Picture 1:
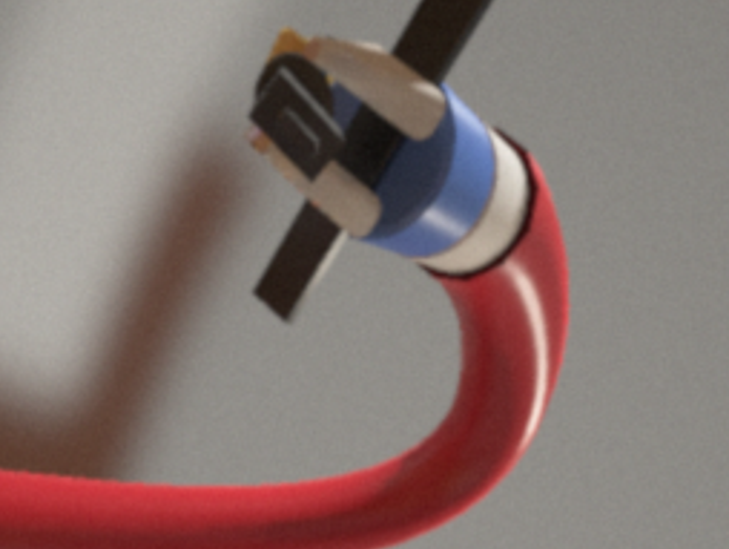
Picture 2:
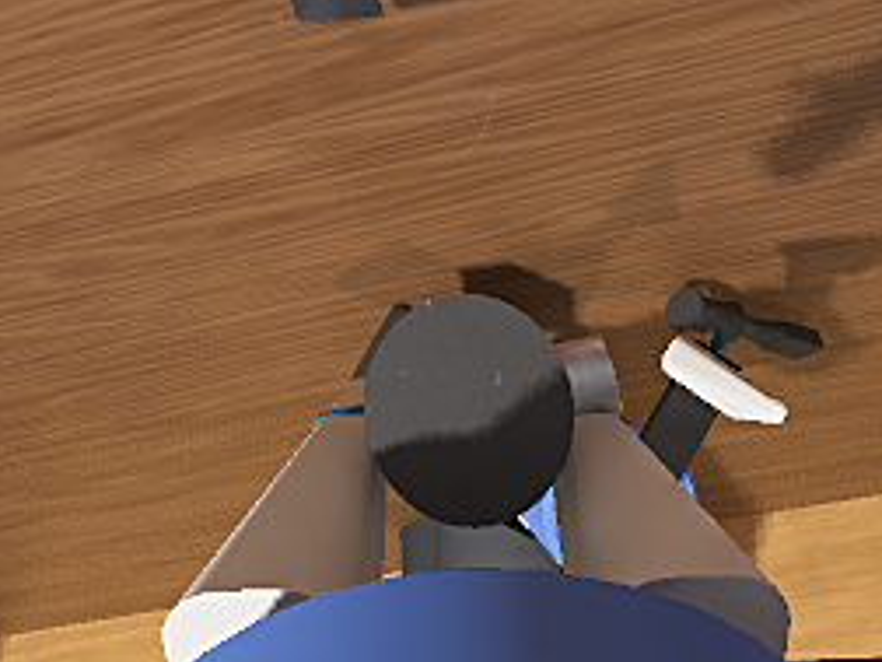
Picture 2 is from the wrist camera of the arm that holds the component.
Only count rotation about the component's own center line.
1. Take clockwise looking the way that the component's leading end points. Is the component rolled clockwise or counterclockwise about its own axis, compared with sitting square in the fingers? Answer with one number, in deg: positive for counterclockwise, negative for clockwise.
11

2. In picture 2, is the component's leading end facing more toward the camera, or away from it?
Away

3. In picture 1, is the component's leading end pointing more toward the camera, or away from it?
Toward

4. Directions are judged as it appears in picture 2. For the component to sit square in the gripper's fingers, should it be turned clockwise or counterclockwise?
Clockwise
